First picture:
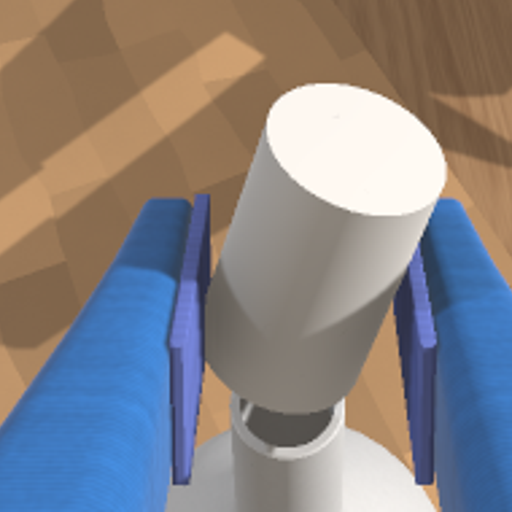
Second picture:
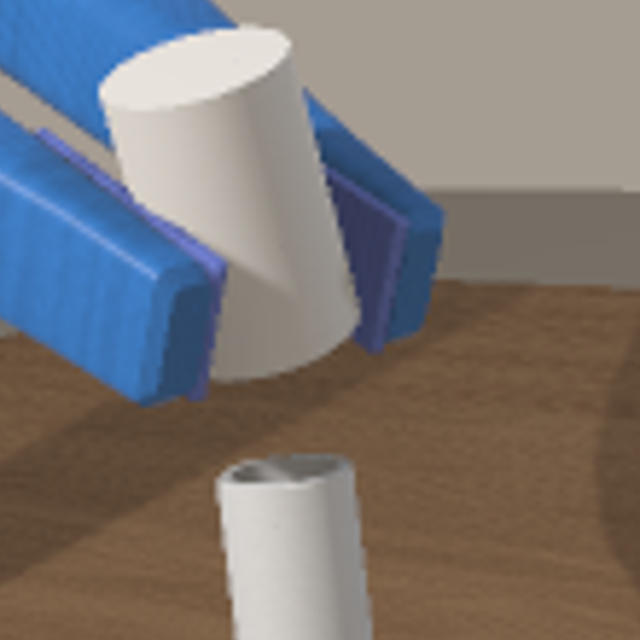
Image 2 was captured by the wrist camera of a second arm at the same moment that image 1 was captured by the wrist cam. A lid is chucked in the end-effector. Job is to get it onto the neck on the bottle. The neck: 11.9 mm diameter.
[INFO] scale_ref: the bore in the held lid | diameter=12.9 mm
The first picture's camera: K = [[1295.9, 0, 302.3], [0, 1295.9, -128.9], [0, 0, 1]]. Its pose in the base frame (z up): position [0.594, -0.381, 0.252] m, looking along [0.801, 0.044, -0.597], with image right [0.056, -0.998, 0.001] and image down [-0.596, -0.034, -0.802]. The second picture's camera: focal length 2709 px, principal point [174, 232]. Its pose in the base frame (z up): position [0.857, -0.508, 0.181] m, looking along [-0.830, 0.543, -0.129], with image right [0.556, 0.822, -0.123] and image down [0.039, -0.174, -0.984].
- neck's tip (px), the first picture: [287, 402]
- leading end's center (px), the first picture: [279, 342]
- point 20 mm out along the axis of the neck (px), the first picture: [286, 283]
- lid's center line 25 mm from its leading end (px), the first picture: [355, 151]
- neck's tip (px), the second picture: [284, 470]
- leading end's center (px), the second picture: [268, 335]
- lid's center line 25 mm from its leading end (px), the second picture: [195, 74]
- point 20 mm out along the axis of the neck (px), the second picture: [257, 244]
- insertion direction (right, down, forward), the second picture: [0.12, 0.98, 0.13]
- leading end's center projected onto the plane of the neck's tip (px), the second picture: [284, 467]
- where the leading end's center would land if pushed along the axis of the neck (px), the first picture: [280, 409]

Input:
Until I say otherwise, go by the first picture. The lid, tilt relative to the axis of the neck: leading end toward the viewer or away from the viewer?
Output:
toward

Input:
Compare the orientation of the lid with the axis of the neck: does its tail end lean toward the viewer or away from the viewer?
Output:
away

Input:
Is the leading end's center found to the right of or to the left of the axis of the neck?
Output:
left

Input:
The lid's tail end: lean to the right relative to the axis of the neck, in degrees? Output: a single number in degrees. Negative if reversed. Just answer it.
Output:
16

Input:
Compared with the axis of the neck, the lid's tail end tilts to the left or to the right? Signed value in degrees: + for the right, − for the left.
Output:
16

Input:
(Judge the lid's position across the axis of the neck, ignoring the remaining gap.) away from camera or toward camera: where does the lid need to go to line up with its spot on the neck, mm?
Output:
away from camera, 0.8 mm

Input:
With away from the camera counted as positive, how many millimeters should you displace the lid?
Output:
0.8 mm
